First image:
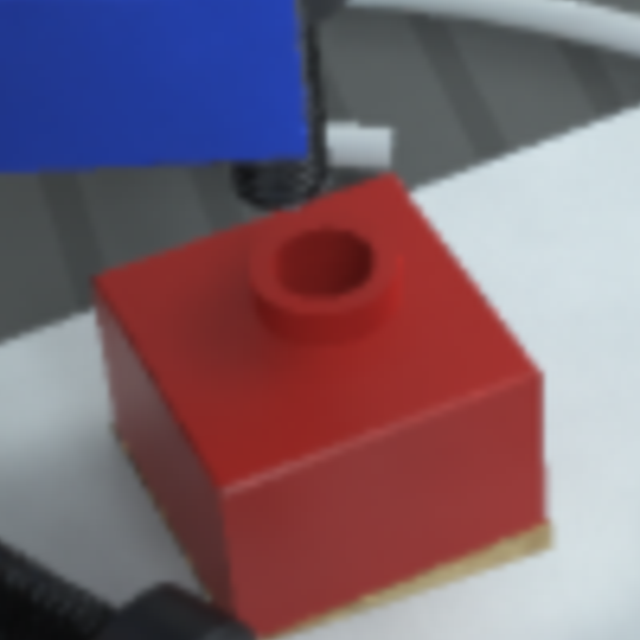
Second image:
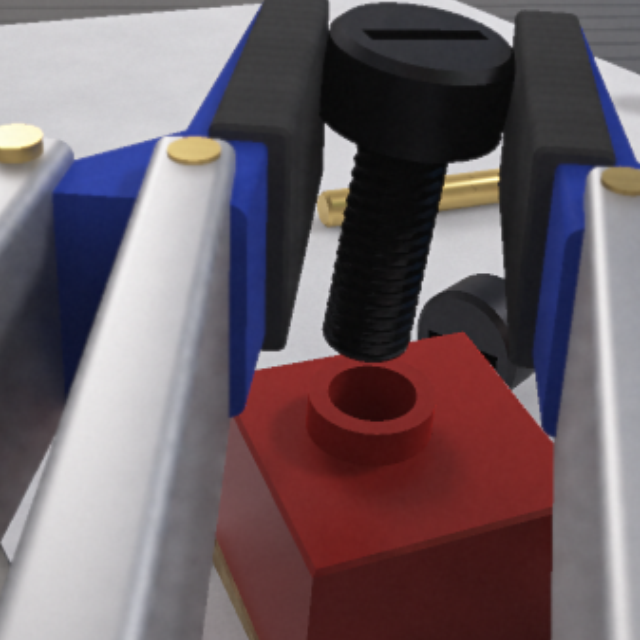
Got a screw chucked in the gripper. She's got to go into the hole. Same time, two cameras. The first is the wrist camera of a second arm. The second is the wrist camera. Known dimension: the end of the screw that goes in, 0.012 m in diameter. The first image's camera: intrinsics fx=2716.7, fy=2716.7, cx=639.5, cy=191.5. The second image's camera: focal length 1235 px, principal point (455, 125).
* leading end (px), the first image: (281, 178)
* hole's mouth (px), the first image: (323, 263)
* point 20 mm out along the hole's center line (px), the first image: (312, 135)
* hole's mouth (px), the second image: (372, 392)
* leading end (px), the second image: (365, 337)
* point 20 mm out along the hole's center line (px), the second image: (386, 270)
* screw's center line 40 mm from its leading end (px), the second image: (421, 61)
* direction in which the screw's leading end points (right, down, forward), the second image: [-0.20, 0.89, 0.41]
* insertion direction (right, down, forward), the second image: [-0.12, 0.90, 0.41]
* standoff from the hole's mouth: 12 mm
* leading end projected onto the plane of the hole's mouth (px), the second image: (357, 410)
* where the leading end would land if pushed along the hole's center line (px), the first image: (289, 253)

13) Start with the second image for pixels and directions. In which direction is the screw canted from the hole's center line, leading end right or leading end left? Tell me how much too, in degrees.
left, 4 degrees

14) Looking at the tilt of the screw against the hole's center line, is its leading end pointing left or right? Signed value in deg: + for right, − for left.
-4

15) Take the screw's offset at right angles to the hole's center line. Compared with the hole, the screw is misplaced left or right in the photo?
Left

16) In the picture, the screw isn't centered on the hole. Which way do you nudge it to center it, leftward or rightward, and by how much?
Rightward, 2 mm

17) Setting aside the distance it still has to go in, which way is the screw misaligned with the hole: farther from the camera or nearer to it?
Nearer

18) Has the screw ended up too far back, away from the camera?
No
